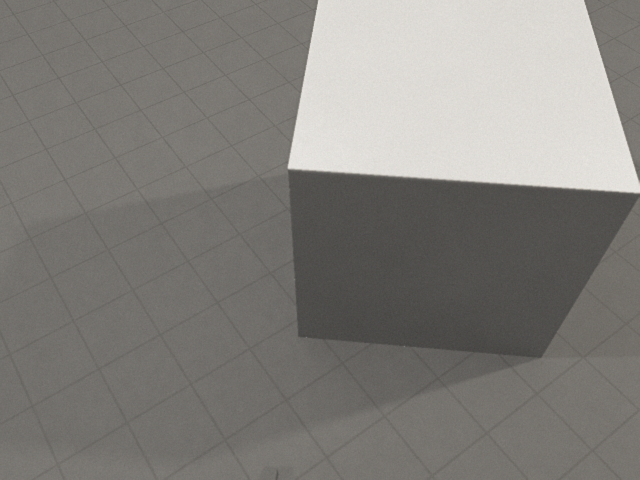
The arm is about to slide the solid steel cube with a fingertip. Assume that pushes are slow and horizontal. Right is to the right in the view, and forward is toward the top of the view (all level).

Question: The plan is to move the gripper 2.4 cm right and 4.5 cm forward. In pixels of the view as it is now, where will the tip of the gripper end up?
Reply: (386, 288)

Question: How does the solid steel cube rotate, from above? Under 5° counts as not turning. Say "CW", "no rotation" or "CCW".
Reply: no rotation

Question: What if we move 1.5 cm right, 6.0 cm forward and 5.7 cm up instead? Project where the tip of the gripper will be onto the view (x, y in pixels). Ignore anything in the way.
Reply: (357, 49)
